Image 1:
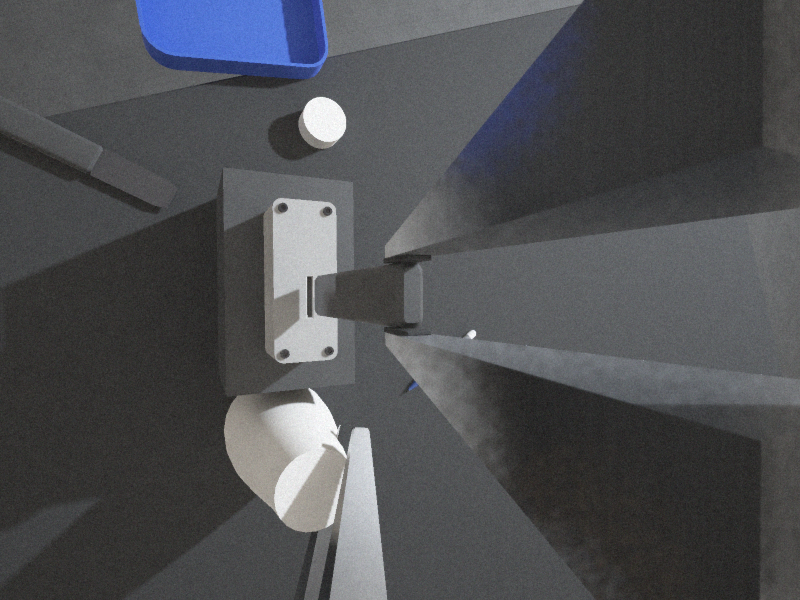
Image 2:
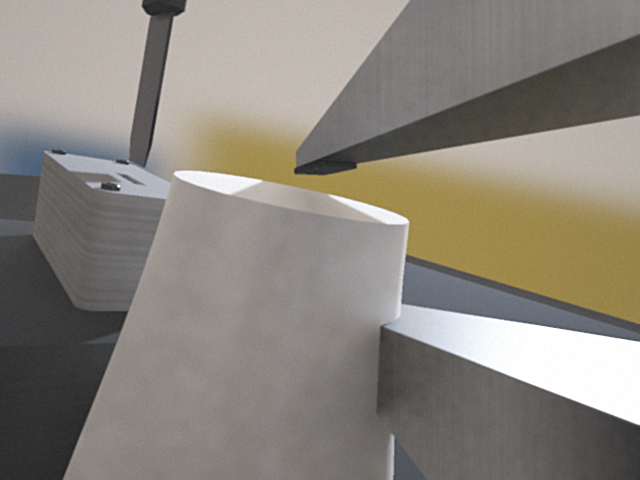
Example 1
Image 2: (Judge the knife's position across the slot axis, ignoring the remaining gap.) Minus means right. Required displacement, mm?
1.5 mm
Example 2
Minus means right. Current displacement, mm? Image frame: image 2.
-1.5 mm
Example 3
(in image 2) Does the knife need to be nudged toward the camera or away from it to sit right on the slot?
Toward it
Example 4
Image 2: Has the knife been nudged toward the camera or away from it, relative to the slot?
Away from it
